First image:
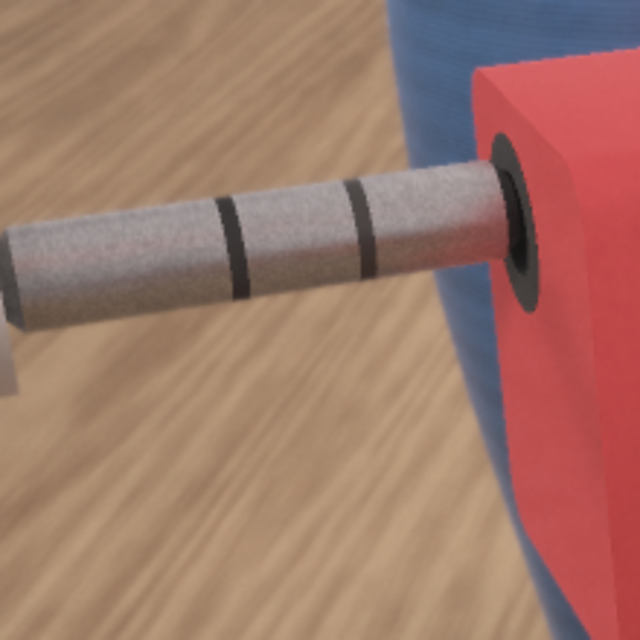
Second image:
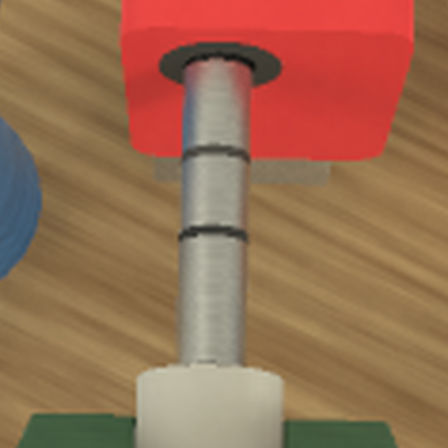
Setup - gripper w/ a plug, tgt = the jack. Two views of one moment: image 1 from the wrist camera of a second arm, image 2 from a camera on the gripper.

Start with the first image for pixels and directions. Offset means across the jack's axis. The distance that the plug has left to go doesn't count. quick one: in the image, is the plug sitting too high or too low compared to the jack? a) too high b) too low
a

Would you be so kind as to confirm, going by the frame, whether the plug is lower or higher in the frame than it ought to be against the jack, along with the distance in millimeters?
Higher, 1 mm

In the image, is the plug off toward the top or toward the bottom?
Top
